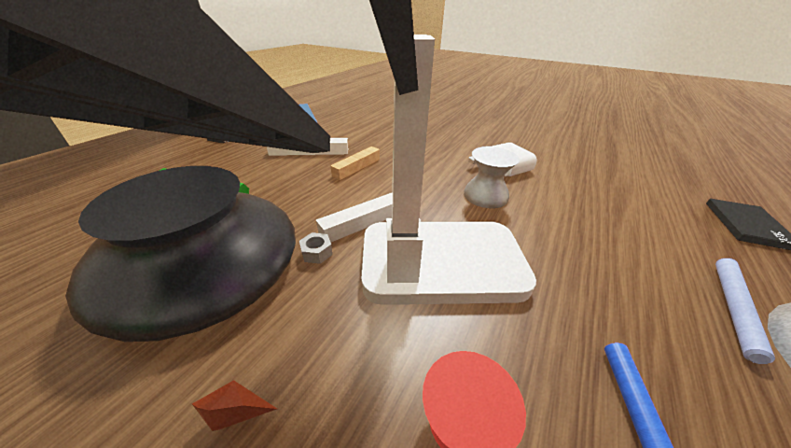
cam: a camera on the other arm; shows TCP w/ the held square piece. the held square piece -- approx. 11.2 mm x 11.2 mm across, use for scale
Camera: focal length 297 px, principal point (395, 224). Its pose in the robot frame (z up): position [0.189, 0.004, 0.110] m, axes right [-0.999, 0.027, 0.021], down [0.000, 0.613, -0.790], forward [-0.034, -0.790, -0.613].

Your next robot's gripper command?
It's lined up and straight, so push it straight in.
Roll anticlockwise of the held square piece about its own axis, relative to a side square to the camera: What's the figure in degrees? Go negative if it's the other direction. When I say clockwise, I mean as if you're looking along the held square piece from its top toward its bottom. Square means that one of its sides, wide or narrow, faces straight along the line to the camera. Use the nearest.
5
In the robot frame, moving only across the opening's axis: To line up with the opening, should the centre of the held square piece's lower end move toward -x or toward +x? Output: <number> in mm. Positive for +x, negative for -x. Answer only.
0
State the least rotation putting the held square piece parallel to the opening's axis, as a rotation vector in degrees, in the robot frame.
[0, 0, 0]
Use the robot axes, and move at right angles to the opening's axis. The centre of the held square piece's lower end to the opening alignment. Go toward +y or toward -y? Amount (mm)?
0 mm
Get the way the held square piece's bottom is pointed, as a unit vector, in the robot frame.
[0.00, 0.01, -1.00]
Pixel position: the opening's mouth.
(404, 228)
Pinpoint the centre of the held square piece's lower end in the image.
(404, 225)
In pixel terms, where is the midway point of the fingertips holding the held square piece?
(406, 85)
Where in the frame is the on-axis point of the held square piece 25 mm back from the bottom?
(407, 175)
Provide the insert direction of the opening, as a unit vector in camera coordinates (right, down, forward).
[-0.02, 0.79, 0.61]
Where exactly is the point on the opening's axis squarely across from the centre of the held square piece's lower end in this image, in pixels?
(404, 225)
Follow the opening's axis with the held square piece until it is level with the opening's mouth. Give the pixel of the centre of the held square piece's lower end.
(404, 228)
